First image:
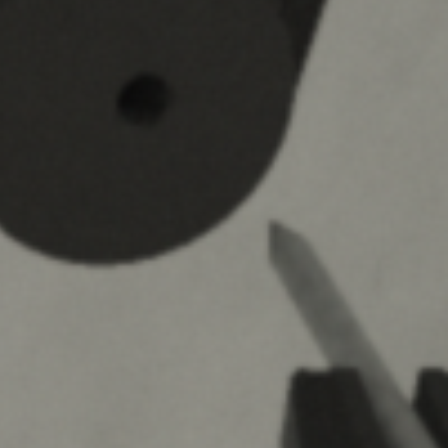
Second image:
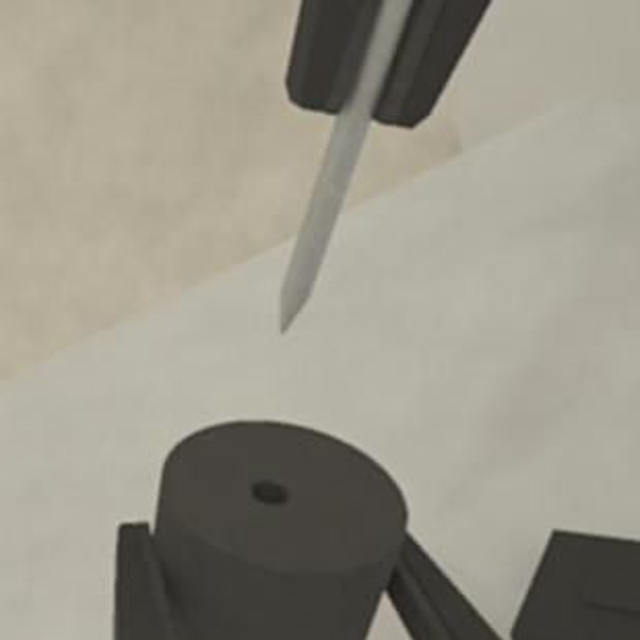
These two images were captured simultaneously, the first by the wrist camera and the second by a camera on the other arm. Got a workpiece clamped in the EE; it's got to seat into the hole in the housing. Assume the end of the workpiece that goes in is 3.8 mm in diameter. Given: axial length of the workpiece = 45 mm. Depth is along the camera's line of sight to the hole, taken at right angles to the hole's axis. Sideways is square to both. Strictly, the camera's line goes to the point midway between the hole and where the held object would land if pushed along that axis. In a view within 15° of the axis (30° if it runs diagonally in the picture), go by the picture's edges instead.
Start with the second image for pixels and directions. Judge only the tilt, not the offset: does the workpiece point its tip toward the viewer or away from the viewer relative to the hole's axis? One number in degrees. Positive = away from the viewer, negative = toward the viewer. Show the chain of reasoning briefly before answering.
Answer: If it were straight, the workpiece would be seen about 62° from end-on
It's seen about 65° from end-on
Its rear end leans 65 - 62 = 3° away from the viewer, so its tip points toward the viewer
Answer: -3
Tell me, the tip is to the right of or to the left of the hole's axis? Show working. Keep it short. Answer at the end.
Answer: Tip at (281, 333), hole at (270, 491)
Gap along the axis ≈ 26.2 mm
Pushed straight in, it lands at (248, 487)
Its miss has a component of 22.8 px to the left
Scale that way ≈ 7.1 px/mm
Offset = 22.8 / 7.1 = 3.2 mm
Answer: left
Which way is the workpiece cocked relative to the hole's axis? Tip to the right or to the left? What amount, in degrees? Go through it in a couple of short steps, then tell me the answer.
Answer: Tip at (281, 333)
30 mm back along its center line: (360, 99)
If it were straight, that would be at (333, 98)
The difference has a component of 26.7 px to the right
At about 9.45 px/mm, that's 26.7 / 9.45 = 2.8 mm
Its rear end leans asin(2.8 / 30) = 5° that way, so its tip points to the left
Answer: left, 5°
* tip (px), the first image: (272, 223)
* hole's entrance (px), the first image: (144, 101)
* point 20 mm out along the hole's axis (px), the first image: (214, 186)
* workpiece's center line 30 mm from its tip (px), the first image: (382, 408)
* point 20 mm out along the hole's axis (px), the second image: (298, 376)
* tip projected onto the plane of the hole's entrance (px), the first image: (174, 106)
